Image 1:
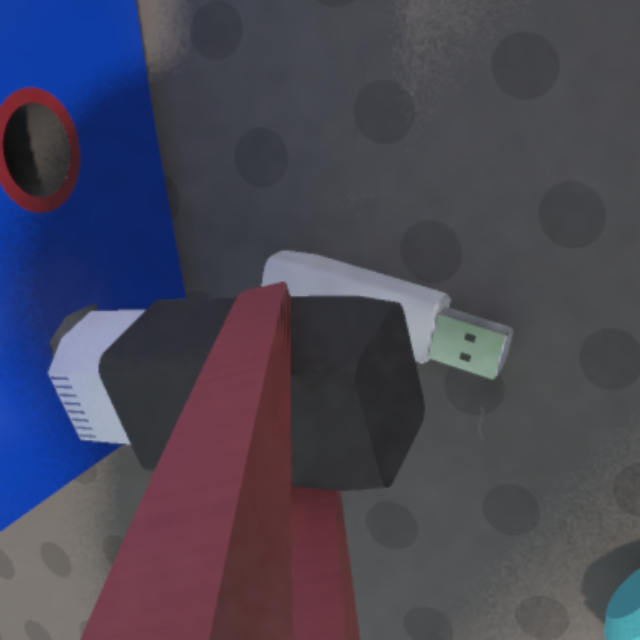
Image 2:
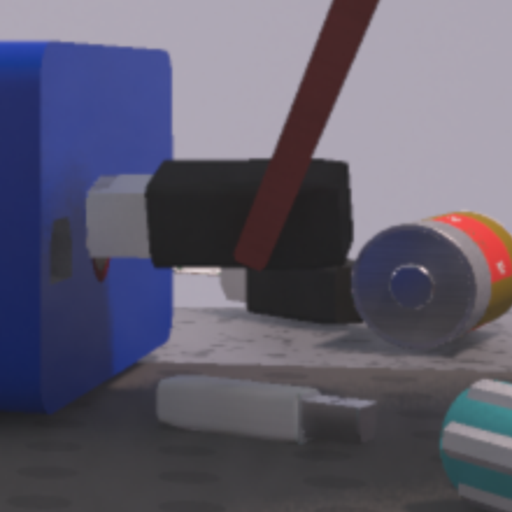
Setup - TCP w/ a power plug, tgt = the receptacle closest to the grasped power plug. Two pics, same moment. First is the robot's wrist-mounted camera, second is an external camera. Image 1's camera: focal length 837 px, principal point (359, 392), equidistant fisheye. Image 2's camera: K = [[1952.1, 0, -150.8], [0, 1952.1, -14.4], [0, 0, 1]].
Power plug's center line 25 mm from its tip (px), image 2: (216, 213)
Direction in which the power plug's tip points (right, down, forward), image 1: [-0.91, -0.04, 0.42]
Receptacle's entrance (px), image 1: (83, 365)

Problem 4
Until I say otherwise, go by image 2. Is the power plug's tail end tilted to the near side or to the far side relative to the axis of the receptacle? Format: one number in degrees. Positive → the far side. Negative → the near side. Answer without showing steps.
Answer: -1

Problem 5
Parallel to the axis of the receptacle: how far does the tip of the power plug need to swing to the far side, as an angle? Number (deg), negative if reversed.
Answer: -1

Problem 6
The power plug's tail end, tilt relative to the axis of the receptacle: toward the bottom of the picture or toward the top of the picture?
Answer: Up

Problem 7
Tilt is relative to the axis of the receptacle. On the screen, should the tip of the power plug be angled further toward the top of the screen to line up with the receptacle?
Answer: Yes
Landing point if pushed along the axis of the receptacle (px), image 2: (61, 212)

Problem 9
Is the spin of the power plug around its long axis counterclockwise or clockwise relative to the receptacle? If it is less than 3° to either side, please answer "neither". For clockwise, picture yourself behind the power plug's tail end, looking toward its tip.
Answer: Counterclockwise

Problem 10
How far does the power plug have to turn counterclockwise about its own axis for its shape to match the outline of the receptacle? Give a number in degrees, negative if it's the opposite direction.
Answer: -15
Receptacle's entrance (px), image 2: (61, 249)
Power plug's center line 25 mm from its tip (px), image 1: (220, 387)
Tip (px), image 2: (95, 213)
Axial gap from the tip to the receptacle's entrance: 0.007 m
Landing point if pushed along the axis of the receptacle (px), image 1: (53, 382)
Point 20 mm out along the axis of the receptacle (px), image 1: (180, 365)
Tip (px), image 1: (87, 382)
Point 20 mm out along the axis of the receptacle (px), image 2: (156, 253)
